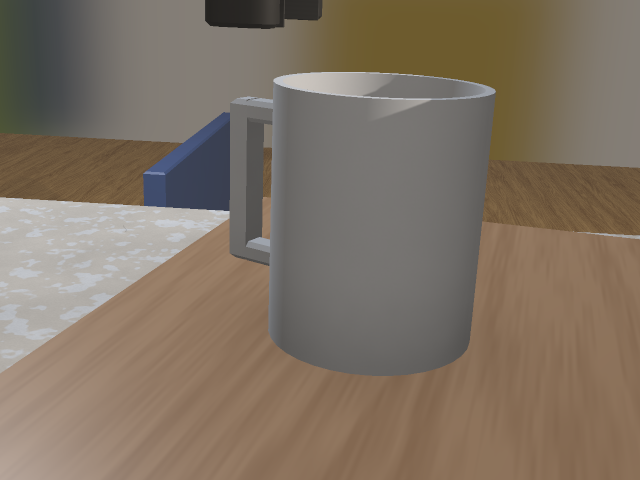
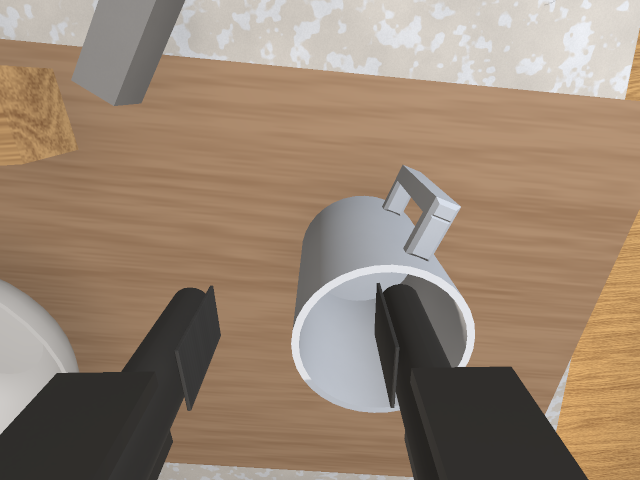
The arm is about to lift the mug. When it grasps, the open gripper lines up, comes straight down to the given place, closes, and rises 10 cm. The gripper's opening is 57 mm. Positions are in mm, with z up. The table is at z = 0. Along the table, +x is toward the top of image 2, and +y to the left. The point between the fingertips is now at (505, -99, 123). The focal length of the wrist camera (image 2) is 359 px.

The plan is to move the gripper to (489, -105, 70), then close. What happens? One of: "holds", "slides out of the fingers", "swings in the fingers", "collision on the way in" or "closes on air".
holds

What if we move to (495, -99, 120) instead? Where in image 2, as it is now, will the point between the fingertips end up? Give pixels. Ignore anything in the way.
(297, 329)

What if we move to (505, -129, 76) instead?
(365, 254)
